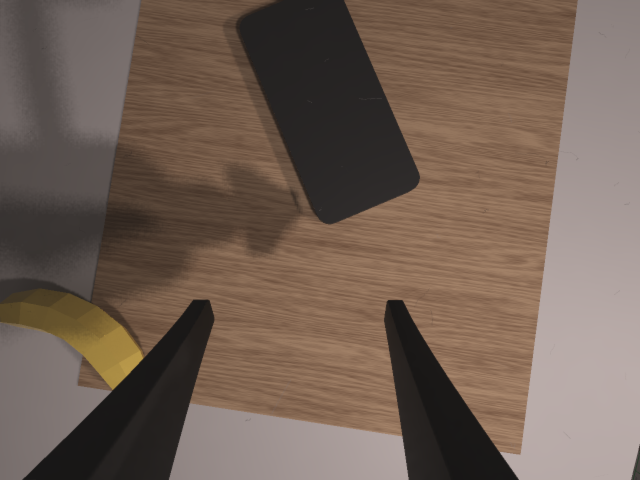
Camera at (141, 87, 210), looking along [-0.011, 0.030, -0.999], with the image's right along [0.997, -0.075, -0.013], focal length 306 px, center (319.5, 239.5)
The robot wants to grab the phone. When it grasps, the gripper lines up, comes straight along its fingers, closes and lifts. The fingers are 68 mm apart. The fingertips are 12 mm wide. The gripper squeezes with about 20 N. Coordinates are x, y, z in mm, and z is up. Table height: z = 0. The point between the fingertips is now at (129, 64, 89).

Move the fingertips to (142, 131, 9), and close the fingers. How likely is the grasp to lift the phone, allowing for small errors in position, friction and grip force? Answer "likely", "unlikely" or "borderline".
unlikely

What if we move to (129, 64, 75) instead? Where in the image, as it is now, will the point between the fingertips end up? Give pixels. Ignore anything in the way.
(301, 303)

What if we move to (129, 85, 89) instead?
(294, 256)
